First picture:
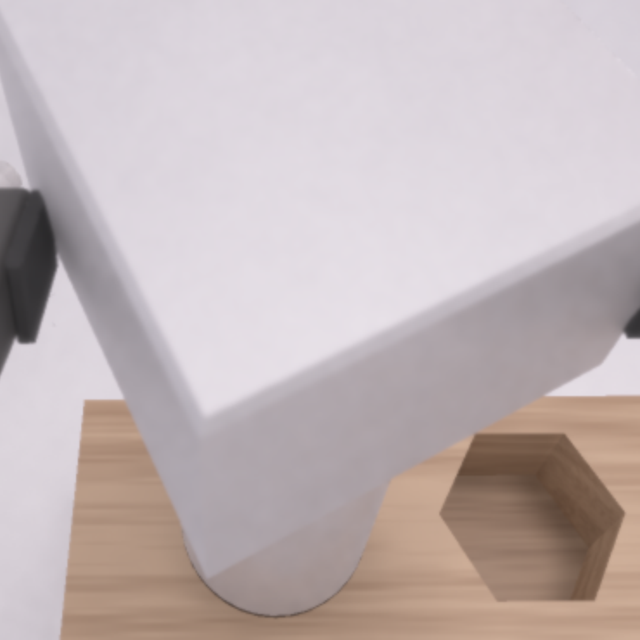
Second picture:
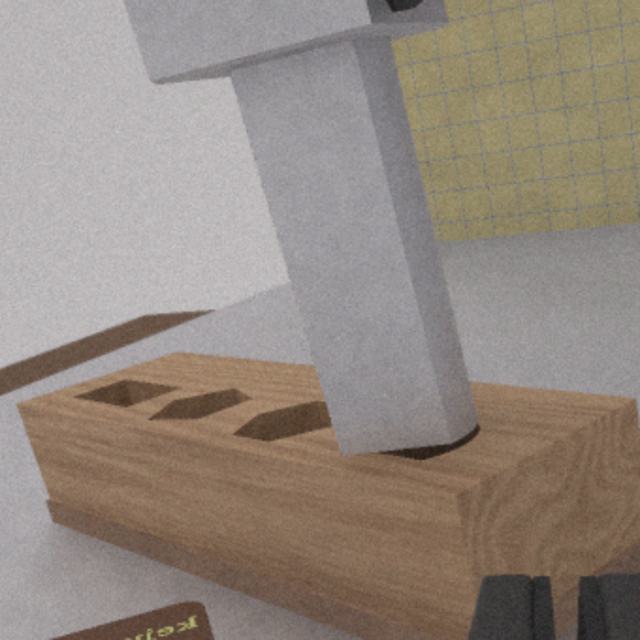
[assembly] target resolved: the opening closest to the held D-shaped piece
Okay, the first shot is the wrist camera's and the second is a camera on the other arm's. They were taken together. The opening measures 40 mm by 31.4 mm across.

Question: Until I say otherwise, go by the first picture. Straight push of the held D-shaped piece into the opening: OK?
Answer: Not yet. Swing the held D-shaped piece's back end 2.3 deg left and 2.3 deg down in the image, pivoting on its leading end. Turn it 27.5 deg clockwise, as seen from its back end. Then slide it straight in.
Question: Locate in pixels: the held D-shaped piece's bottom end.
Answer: (274, 513)
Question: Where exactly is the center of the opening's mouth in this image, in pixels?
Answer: (274, 515)
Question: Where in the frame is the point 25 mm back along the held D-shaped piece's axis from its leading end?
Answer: (279, 473)
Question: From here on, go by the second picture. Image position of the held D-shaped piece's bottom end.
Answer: (409, 434)
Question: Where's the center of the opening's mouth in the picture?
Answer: (410, 439)
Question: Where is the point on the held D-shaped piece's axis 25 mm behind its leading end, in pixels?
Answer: (387, 349)
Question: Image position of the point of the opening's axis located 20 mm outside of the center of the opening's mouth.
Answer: (396, 370)
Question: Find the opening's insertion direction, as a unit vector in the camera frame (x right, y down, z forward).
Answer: [0.15, 0.91, 0.39]
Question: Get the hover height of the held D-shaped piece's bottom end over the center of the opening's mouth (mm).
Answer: 1
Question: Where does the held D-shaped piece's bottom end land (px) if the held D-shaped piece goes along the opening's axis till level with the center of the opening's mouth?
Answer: (410, 438)
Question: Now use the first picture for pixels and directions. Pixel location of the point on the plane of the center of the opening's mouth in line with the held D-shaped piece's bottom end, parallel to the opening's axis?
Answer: (274, 515)
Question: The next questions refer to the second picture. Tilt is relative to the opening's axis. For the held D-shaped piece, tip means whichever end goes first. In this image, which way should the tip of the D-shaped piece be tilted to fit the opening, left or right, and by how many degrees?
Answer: Left, 3.2 degrees
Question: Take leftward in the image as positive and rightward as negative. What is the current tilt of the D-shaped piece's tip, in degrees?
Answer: -3.2°
